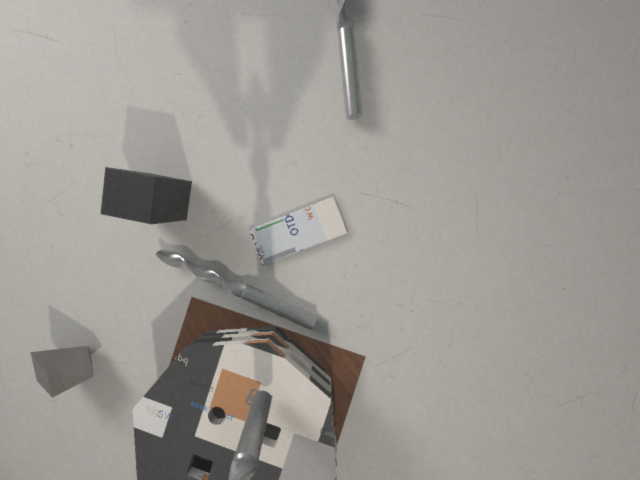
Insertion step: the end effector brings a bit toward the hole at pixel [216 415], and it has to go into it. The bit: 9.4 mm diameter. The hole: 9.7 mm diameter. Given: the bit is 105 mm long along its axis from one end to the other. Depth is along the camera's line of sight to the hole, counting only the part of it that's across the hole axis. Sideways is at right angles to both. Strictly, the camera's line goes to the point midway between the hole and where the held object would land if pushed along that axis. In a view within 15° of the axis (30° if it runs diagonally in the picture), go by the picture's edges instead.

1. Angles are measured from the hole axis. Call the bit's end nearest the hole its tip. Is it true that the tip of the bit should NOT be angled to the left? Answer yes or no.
yes
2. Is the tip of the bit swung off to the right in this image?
No.
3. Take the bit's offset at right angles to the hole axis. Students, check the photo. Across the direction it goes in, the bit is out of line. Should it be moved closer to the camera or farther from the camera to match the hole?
Farther
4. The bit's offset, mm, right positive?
16.3 mm
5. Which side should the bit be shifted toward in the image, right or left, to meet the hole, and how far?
Left, 16.3 mm
